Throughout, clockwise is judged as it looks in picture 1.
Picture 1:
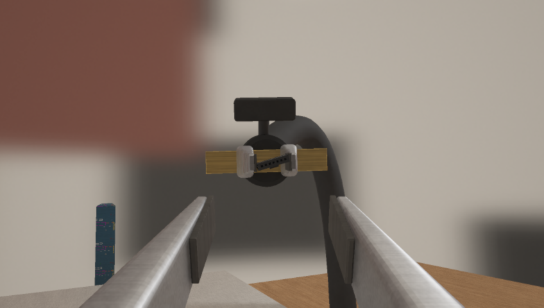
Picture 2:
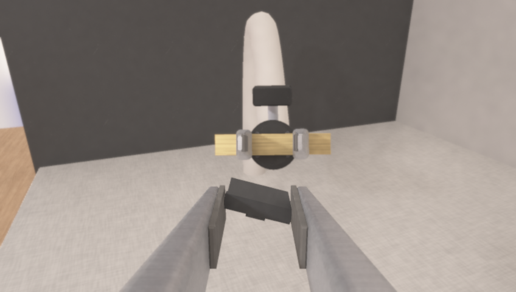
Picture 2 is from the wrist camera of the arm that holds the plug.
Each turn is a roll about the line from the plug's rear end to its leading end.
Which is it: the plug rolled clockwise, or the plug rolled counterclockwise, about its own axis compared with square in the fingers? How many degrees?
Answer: 15 degrees counterclockwise
